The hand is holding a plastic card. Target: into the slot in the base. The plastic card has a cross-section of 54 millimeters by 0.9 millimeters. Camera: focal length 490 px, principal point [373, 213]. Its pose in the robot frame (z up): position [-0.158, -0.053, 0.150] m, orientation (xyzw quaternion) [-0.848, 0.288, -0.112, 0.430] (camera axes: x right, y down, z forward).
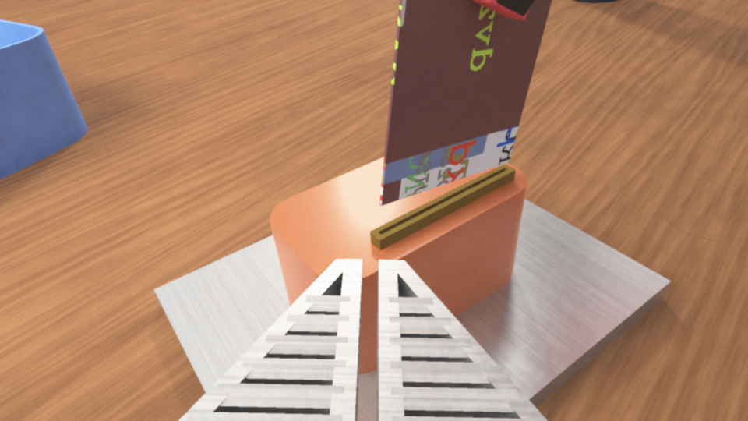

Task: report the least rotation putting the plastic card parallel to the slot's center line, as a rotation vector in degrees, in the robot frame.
[-2, -8, 0]

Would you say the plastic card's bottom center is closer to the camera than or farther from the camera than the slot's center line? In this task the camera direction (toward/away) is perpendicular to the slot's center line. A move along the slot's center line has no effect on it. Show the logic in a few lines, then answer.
Bottom at [449, 182], slot at [447, 198]
Gap along the axis ≈ 7.2 mm
Pushed straight in, it lands at [449, 200]
Its miss has a component of 2.5 px closer to the camera
Scale that way ≈ 1.83 px/mm
Offset = 2.5 / 1.83 = 1.4 mm
So: Closer

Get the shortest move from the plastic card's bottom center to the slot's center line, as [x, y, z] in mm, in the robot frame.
[0.7, 1.3, 0.0]

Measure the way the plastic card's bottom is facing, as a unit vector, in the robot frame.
[-0.14, 0.04, -0.99]

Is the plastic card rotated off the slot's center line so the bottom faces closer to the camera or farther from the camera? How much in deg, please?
4 deg closer

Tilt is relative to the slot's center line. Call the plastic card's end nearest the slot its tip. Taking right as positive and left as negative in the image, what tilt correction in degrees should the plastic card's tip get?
7°

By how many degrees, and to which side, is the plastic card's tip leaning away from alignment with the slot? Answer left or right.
7 degrees, left

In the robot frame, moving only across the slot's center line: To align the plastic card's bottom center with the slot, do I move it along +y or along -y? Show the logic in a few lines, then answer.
Move right ≈ -0.4 mm, along [0.72, -0.70, 0.00]
Move farther from the camera ≈ 1.3 mm, along [0.70, 0.72, 0.00]
y: -0.4 × -0.7 + 1.3 × 0.72 = 1.2 mm
So: +y
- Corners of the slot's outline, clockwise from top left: [380, 231], [503, 168], [506, 170], [383, 233]
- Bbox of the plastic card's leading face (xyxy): [383, 162, 506, 205]
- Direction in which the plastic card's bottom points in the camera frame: [-0.08, 0.82, 0.57]
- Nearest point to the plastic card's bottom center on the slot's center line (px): [448, 179]
